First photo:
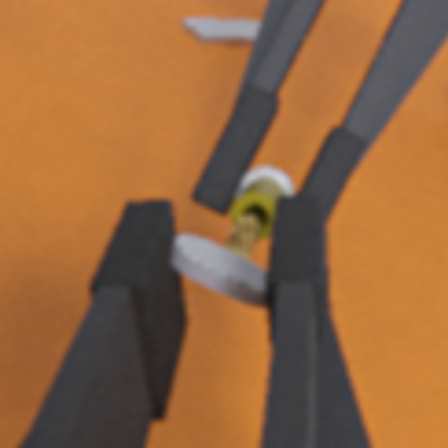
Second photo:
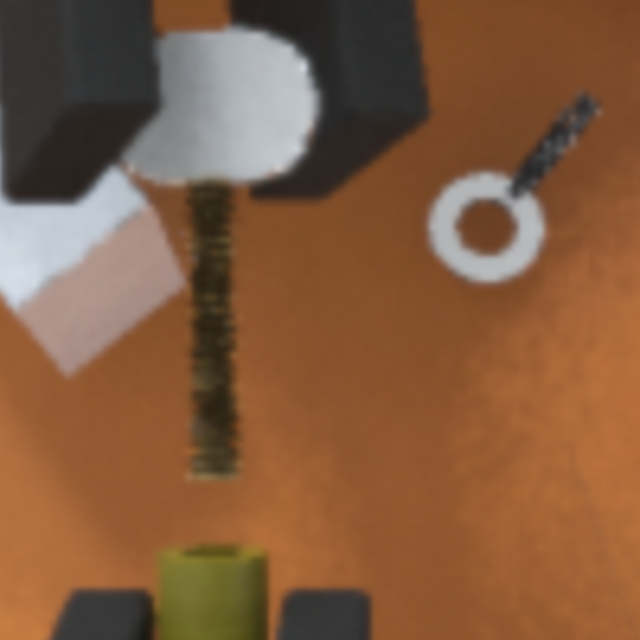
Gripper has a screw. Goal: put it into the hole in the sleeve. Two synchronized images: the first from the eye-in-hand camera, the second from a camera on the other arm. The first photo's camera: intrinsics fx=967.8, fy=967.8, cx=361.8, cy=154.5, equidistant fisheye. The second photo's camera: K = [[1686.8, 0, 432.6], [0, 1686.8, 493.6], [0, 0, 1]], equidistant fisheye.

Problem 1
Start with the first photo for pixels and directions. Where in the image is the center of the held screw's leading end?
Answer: (247, 228)

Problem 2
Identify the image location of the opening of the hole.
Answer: (255, 216)

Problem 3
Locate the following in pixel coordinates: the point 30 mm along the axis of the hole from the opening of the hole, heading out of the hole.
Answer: (236, 253)

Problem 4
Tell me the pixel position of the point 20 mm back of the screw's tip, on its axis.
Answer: (235, 253)

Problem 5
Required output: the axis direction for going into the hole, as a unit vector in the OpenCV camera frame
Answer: [0.00, -0.14, 0.99]

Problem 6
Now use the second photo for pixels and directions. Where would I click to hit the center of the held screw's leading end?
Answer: (216, 478)

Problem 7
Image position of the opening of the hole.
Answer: (211, 552)

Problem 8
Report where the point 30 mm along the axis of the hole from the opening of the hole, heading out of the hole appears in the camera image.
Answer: (207, 208)

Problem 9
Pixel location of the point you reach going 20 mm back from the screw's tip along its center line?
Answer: (211, 250)

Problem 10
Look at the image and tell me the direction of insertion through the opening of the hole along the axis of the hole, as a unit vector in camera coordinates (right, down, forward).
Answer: [0.00, 0.99, 0.12]

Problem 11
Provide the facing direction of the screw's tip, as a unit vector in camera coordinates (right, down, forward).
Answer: [0.01, 0.99, 0.12]

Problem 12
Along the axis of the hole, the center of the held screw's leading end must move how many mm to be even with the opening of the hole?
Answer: 6.4 mm

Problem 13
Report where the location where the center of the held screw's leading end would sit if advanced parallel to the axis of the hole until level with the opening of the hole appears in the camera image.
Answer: (217, 550)

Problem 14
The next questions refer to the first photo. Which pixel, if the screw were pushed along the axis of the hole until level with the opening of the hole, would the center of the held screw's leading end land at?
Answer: (251, 221)

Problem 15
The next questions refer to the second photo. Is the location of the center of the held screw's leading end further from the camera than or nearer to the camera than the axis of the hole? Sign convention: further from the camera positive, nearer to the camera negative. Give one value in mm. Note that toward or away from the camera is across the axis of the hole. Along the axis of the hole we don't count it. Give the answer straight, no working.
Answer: 1.1

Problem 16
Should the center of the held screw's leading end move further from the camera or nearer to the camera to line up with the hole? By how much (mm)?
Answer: 1.1 mm nearer
